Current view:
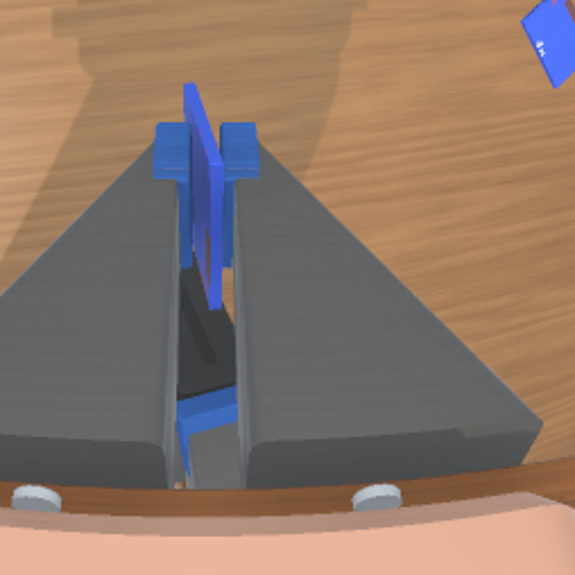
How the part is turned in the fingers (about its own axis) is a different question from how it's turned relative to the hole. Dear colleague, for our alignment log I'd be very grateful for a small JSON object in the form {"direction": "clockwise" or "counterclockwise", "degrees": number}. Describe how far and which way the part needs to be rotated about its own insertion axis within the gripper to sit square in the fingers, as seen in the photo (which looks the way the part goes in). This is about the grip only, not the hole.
{"direction": "clockwise", "degrees": 11}

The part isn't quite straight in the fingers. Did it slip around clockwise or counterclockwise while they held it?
It slipped around counterclockwise, 11 degrees.

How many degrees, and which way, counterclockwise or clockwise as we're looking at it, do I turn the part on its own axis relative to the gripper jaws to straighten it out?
11 degrees clockwise

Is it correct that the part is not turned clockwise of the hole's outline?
No

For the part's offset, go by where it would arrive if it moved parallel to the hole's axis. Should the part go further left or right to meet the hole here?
left

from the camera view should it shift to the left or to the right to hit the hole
to the left
